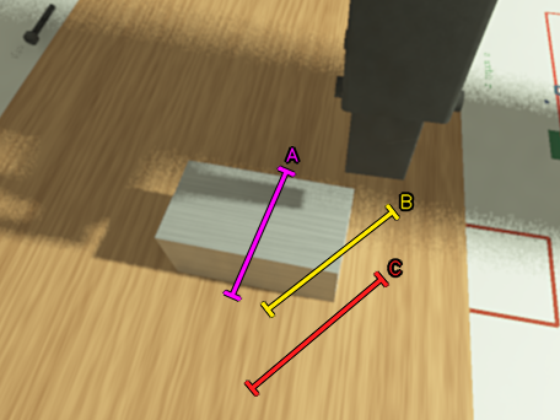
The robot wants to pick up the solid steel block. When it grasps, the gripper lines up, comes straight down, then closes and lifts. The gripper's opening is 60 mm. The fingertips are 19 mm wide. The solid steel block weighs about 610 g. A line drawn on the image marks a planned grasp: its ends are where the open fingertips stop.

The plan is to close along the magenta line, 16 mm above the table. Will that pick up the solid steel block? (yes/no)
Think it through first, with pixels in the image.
Open fingertips: (232, 295) and (286, 171)
Way in: clear.
The fingers overlap it by 16 mm from their tips.
Width at the pads: 36 mm
Once gripped, the pads press on it about 5° from head-on.
Weight: about 610 g
Center of mass: (262, 232), 1 mm horizontally from the middle of where it's gripped
The pads can hold that.
Answer: yes
